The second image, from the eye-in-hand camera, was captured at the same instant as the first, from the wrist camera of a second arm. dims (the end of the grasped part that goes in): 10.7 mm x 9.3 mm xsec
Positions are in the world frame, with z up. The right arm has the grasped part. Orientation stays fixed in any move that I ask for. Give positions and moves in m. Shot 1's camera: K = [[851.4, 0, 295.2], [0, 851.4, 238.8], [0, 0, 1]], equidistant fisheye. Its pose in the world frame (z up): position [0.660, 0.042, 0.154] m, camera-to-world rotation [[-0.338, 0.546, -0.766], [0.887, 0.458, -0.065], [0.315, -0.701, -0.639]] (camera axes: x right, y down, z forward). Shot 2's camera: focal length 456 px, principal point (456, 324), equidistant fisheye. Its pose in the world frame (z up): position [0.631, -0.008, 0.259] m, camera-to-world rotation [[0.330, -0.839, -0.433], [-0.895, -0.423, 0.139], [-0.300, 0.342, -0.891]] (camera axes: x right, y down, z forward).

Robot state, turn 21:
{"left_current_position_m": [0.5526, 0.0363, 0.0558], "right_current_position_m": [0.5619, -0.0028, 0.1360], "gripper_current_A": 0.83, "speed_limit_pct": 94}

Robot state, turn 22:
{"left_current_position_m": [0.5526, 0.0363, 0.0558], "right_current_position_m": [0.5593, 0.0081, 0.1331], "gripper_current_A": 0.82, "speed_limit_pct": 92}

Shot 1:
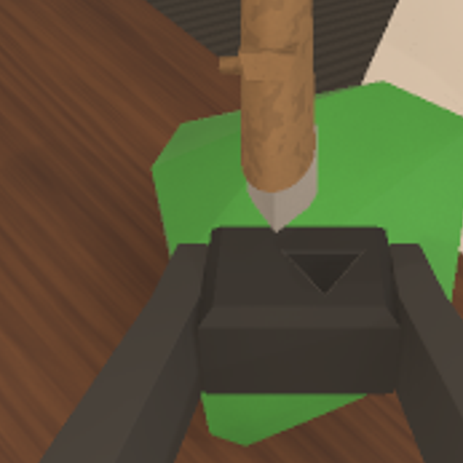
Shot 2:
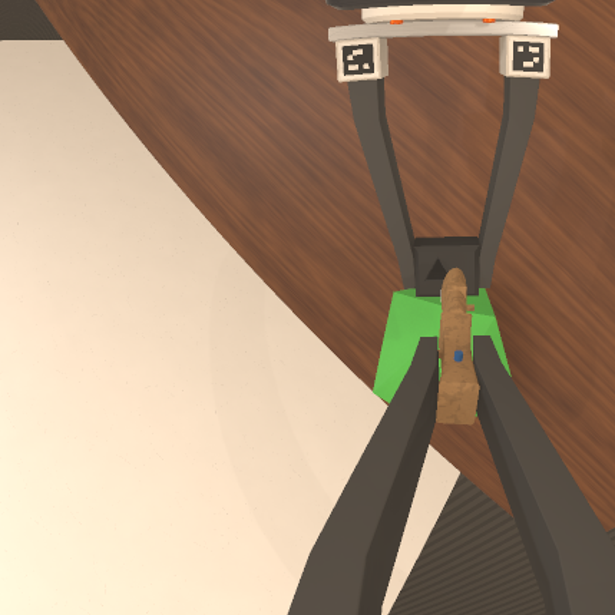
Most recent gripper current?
0.82 A

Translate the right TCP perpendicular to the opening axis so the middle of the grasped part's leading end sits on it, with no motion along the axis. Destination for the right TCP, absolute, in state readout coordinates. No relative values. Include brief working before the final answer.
Now at [0.5593, 0.0081, 0.1331]
Move by [-0.0010, 0.0065, 0.0023]
x: 0.5593 - 0.0010 = 0.5583
y: 0.0081 + 0.0065 = 0.0146
z: 0.1331 + 0.0023 = 0.1354
Answer: [0.5583, 0.0146, 0.1354]

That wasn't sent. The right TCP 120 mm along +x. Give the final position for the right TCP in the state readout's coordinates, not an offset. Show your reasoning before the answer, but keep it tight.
Now at [0.5593, 0.0081, 0.1331]
Move by [0.1200, 0.0000, 0.0000]
x: 0.5593 + 0.1200 = 0.6793
y: 0.0081 + 0.0000 = 0.0081
z: 0.1331 + 0.0000 = 0.1331
Answer: [0.6793, 0.0081, 0.1331]
